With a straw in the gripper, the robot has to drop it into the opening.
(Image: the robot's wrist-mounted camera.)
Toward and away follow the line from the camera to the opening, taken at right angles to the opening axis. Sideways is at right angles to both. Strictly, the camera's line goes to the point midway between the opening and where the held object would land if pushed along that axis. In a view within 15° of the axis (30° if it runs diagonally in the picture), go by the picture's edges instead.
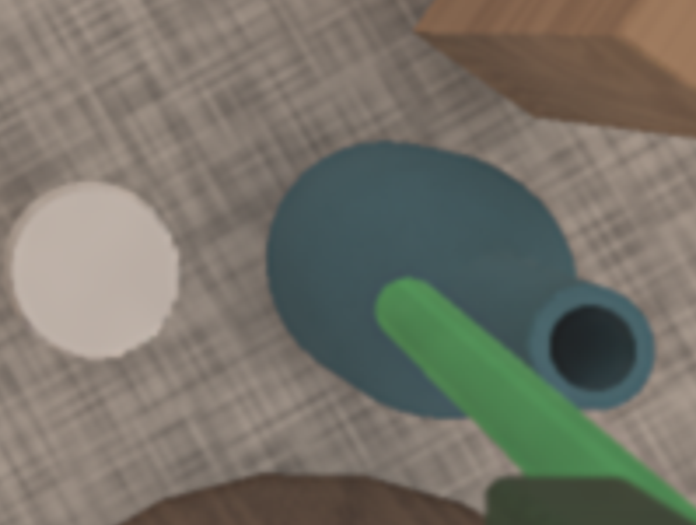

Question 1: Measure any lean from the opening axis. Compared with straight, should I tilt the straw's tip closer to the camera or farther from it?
Closer to the camera.
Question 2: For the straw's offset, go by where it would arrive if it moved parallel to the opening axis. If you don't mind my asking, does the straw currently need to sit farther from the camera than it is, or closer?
farther
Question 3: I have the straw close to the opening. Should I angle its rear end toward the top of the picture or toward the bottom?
Top
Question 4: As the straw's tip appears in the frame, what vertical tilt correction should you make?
Tip tilted down
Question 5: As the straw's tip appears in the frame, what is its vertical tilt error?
Tip tilted up
